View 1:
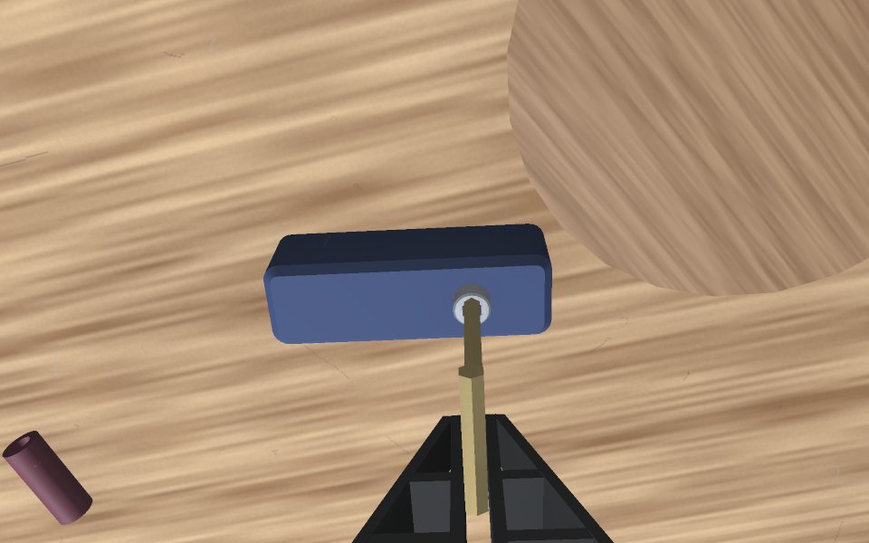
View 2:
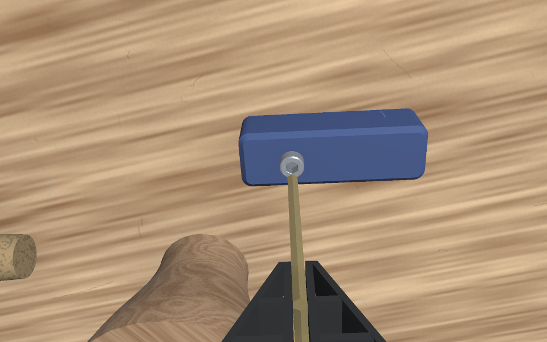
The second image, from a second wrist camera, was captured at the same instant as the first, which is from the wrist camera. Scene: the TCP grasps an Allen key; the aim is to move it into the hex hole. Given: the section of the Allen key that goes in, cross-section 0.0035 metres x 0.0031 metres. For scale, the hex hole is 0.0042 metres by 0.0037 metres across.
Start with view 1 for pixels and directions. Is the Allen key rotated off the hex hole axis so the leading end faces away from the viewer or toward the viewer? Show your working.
If it were straight, the Allen key would be seen about 29° from end-on
It's seen about 27° from end-on
Its rear end leans 29 - 27 = 2° toward the viewer, so its leading end points away from the viewer
Answer: away

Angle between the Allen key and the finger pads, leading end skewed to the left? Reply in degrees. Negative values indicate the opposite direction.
-1

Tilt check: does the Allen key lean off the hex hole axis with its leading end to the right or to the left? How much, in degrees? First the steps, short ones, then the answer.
Leading end at x=471, y=305
50 mm back along its center line: x=475, y=468
If it were straight, that would be at x=480, y=478
The difference has a component of 4.3 px to the left
At about 7.13 px/mm, that's 4.3 / 7.13 = 0.6 mm
Its rear end leans asin(0.6 / 50) = 1° that way, so its leading end points to the right
Answer: right, 1 degree
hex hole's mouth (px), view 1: x=472, y=310
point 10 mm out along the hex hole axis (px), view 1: x=473, y=336
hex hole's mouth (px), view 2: x=292, y=168
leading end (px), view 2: x=292, y=178
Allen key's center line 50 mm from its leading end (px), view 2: x=299, y=291
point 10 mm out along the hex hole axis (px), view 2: x=292, y=183
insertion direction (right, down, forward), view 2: [0.02, -0.45, 0.89]
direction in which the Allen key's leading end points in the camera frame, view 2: [0.00, -0.49, 0.87]
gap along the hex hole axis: 2.3 mm
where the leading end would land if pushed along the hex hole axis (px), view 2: x=292, y=175
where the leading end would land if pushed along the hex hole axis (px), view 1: x=471, y=299
